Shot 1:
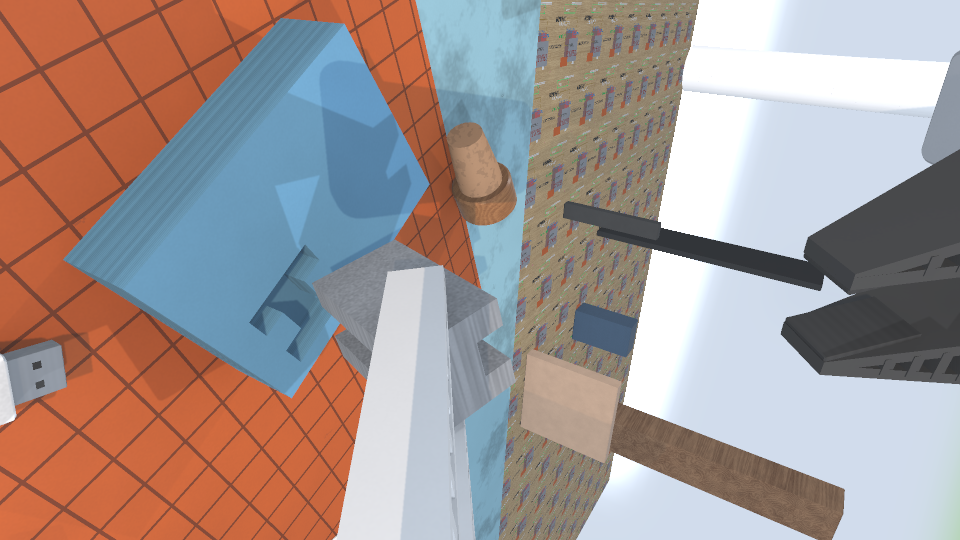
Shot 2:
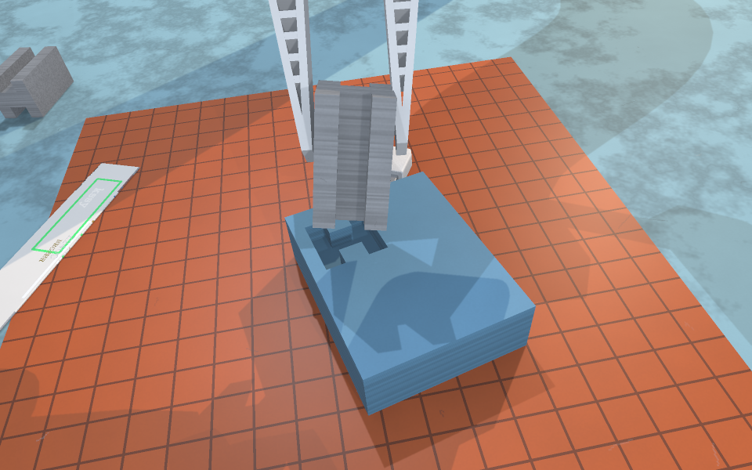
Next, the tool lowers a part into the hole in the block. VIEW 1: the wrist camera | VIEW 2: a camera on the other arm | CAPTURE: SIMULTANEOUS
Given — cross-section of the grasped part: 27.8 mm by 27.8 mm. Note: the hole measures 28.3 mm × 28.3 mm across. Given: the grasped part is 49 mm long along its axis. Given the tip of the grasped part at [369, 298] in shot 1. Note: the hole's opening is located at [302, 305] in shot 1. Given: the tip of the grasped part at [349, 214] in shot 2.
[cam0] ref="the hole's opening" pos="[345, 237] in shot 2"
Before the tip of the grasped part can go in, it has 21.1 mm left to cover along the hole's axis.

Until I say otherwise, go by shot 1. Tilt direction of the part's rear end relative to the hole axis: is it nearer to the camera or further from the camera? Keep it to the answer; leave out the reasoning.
nearer

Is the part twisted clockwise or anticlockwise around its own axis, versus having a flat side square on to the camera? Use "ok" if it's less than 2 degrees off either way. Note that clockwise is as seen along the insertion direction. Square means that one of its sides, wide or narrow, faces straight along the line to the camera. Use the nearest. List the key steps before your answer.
Across its leading end, its midline runs from [328, 321] to [406, 277]
Square to the camera, that would run from [339, 335] to [397, 262]
So it's rolled about 26° clockwise
Final answer: clockwise

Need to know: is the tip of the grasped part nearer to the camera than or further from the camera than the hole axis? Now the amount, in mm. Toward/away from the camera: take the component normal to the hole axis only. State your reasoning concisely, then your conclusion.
Shot 1: leading end at [369, 298], hole at [302, 305]
Shot 2: leading end at [349, 214], hole at [345, 237]
Let g be the gap along the axis, d the offset away from shot 1's camera, and s the offset downward in shot 1
s ≈ -9.3 mm
In shot 1 it looks 16.9 mm out along the axis: 0.74 g + 0.67 d + 0.02 s = 16.9
In shot 2 it looks 8.6 mm out along the axis: 0.71 g - 0.37 d + 0.6 s = 8.6
Solving: g = 21.1 mm, d = 2.2 mm
Final answer: 2.2 mm further

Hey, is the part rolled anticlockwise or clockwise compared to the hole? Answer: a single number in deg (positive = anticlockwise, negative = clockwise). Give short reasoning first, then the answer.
Across its leading end, its midline runs from [328, 321] to [406, 277]
Matched to the hole, that would run from [336, 333] to [400, 265]
So it's rolled about 21° clockwise
Final answer: -21

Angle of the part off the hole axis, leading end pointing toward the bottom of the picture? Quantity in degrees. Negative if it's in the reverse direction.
-11

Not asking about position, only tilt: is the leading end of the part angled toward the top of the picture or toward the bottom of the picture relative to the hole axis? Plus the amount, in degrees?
11 degrees up
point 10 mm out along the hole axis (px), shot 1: [325, 314]
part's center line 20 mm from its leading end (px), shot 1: [402, 324]
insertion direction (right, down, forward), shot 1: [-0.85, -0.26, 0.46]
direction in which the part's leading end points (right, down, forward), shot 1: [-0.60, -0.32, 0.73]
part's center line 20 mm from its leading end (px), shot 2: [351, 166]
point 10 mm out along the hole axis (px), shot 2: [342, 220]
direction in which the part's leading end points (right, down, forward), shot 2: [-0.07, 0.90, 0.43]
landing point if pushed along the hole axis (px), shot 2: [354, 251]
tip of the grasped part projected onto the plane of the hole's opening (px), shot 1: [319, 279]

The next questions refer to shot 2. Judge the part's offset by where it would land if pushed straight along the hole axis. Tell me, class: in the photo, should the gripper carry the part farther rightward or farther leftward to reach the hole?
It should carry it farther leftward.

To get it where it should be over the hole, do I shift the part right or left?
left

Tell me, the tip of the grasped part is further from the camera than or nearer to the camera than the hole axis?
nearer

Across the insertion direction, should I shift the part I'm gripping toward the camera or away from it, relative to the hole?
I should shift it away from the camera.
